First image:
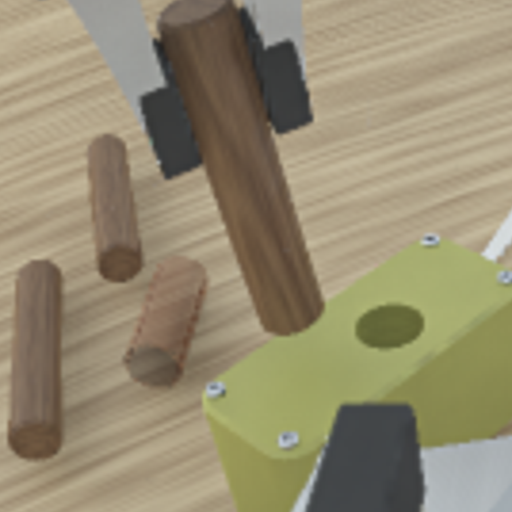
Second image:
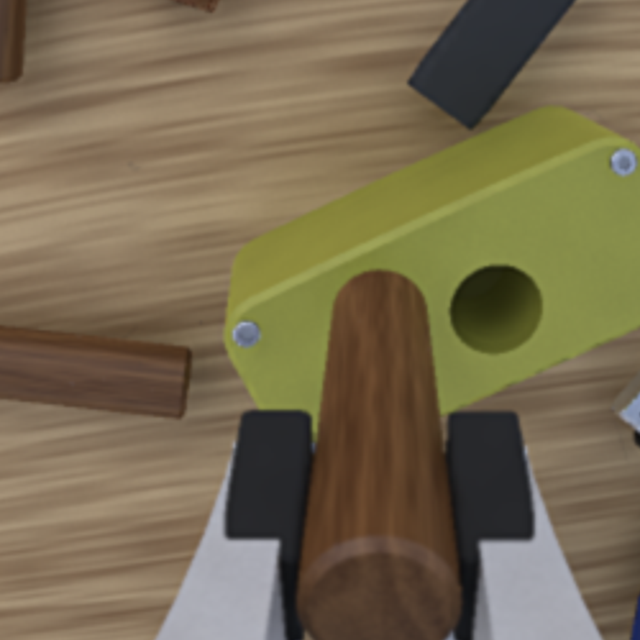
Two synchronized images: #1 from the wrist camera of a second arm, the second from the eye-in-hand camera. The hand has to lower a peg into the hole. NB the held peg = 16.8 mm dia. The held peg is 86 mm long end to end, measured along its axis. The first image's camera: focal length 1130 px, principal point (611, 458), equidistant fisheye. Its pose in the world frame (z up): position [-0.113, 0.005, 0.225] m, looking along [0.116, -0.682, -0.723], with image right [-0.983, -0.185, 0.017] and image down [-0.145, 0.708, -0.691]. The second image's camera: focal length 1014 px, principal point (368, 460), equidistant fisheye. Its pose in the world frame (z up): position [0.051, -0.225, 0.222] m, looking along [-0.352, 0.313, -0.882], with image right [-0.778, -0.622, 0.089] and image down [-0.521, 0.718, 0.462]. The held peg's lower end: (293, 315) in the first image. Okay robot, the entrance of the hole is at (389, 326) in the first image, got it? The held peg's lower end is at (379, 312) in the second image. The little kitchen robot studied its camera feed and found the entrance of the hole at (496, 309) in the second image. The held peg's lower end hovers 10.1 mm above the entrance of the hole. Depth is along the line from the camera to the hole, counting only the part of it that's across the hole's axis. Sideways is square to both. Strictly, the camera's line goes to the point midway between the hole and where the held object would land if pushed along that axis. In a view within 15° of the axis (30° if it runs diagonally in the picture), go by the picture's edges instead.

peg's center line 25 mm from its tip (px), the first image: (266, 237)
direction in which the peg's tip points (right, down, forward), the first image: [0.06, 0.64, 0.76]
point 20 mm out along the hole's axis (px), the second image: (520, 348)
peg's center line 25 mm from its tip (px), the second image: (379, 369)
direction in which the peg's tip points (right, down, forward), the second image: [0.01, -0.48, 0.88]
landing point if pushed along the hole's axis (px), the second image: (374, 294)
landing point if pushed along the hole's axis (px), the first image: (299, 346)

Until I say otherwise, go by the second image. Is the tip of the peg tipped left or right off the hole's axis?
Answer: right

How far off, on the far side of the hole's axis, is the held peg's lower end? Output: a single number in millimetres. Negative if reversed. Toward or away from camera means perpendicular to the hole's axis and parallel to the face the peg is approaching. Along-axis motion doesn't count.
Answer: -13.1

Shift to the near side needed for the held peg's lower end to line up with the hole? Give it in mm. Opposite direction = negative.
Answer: -13.1

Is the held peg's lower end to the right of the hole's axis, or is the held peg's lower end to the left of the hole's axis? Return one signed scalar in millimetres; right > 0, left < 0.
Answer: -19.5

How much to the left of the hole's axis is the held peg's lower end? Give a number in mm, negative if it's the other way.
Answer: 19.5
